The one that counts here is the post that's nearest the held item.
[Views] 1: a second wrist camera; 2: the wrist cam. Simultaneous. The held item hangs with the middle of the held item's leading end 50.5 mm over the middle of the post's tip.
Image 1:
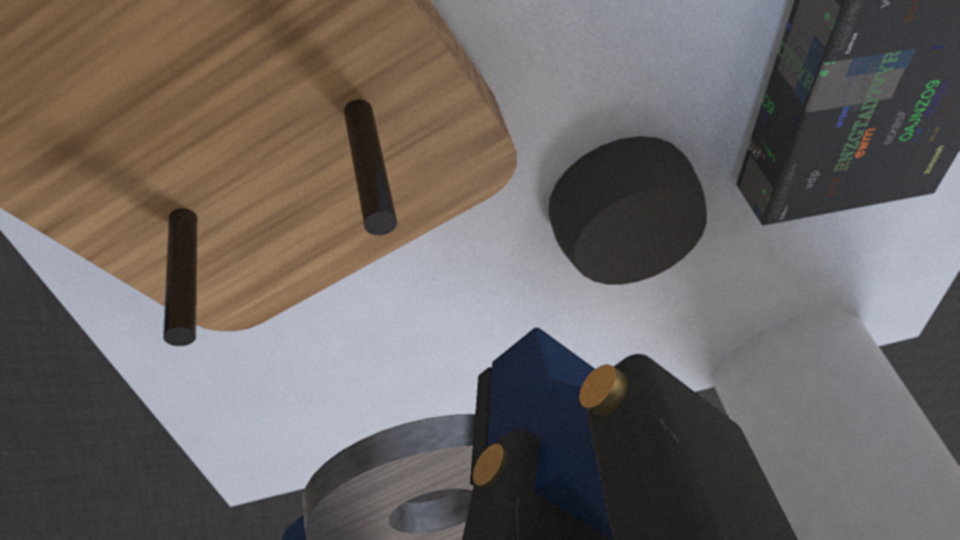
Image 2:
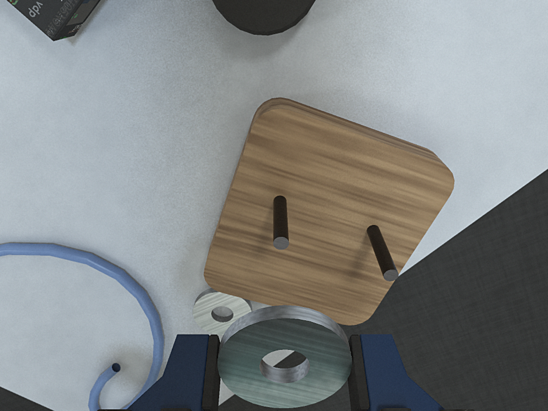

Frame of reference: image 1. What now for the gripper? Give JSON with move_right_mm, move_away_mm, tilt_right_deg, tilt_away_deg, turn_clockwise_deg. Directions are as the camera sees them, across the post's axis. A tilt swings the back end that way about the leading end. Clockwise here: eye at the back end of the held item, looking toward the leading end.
{"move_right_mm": 0.2, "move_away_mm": 0.1, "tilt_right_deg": 0, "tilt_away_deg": 0, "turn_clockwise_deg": 0}
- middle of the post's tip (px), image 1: (380, 223)
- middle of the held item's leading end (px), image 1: (430, 480)
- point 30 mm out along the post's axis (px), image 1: (407, 359)
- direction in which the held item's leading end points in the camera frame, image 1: [-0.22, -0.74, 0.63]
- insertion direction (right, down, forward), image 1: [-0.22, -0.74, 0.63]
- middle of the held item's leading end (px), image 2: (284, 352)
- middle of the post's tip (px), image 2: (281, 243)
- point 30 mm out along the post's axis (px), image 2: (282, 298)
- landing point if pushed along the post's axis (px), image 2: (281, 243)
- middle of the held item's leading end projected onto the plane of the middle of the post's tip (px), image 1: (379, 223)
